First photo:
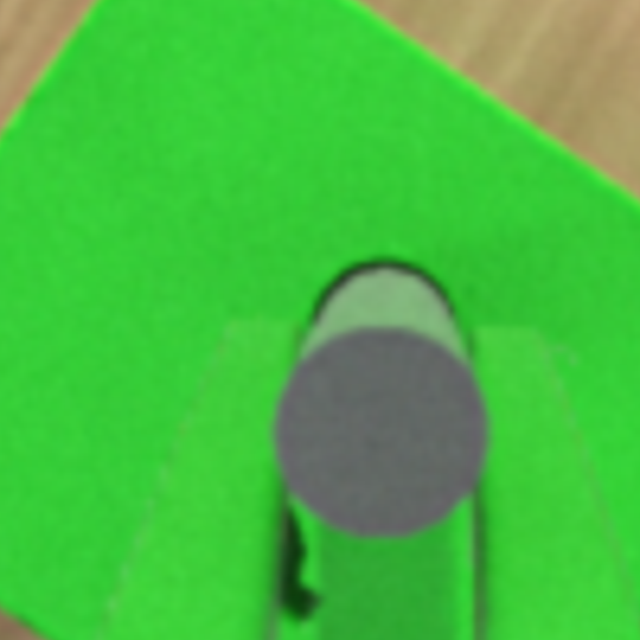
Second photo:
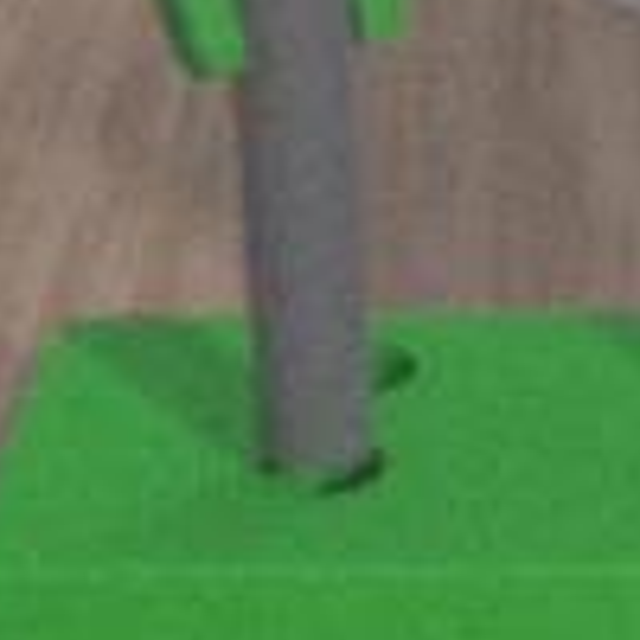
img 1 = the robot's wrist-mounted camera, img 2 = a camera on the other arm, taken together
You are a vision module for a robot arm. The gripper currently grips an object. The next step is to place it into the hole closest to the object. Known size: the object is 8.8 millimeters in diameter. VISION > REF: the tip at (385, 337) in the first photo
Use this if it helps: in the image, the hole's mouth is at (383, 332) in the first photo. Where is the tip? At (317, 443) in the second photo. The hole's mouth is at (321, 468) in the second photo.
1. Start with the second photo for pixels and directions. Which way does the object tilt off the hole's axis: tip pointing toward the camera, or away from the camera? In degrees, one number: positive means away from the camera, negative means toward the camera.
0
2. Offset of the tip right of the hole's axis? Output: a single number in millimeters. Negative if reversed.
-0.2
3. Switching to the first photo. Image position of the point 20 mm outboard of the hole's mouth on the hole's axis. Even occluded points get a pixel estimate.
(382, 352)
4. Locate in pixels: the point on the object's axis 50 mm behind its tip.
(382, 402)
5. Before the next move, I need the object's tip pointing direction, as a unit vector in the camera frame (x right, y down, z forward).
[0.00, 0.14, 0.99]
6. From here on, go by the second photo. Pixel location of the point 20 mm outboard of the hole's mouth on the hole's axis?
(304, 215)
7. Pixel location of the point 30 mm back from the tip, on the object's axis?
(291, 58)
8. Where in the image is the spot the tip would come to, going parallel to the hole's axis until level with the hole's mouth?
(318, 467)
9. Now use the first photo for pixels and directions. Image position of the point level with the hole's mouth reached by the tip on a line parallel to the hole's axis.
(385, 335)
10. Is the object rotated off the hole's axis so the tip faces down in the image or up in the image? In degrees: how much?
0 degrees
